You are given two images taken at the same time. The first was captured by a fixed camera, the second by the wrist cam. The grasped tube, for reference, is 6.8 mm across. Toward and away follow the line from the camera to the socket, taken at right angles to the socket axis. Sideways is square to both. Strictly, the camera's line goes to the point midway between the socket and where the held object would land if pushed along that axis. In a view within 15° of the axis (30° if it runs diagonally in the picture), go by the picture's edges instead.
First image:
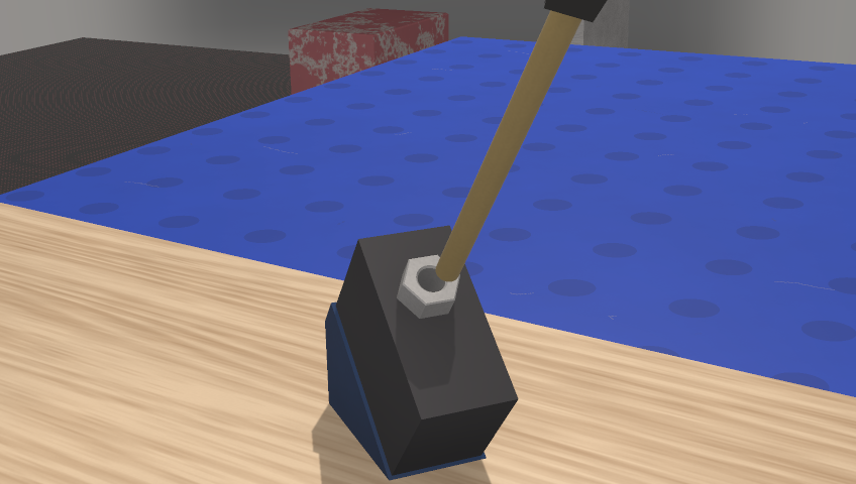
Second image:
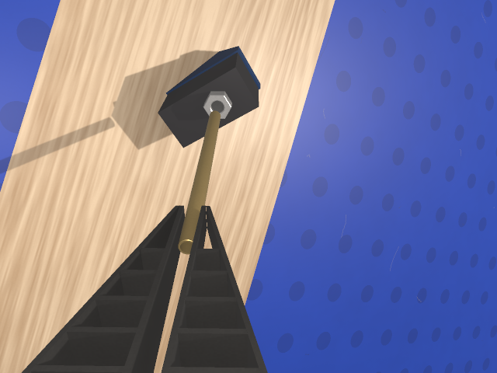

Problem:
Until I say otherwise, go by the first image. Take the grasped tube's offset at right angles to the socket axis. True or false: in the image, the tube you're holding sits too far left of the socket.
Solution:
False
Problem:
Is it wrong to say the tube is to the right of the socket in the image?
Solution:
No
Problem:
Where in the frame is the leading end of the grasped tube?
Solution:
[447, 271]
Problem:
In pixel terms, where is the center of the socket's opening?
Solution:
[431, 279]
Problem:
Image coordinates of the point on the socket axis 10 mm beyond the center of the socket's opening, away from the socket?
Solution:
[440, 259]
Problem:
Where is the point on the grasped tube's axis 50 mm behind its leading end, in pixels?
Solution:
[497, 162]
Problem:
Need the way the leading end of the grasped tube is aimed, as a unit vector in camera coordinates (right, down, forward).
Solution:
[-0.23, 0.55, 0.80]
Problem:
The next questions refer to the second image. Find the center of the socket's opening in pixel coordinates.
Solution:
[217, 107]
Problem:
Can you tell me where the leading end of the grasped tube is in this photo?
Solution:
[215, 116]
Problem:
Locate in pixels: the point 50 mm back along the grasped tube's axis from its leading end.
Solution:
[207, 152]
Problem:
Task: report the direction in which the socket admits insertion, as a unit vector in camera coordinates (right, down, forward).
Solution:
[0.01, -0.52, 0.85]
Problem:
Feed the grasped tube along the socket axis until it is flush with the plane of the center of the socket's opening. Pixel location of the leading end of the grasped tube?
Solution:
[216, 111]
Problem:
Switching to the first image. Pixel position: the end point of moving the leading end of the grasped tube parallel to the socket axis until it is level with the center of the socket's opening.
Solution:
[441, 284]
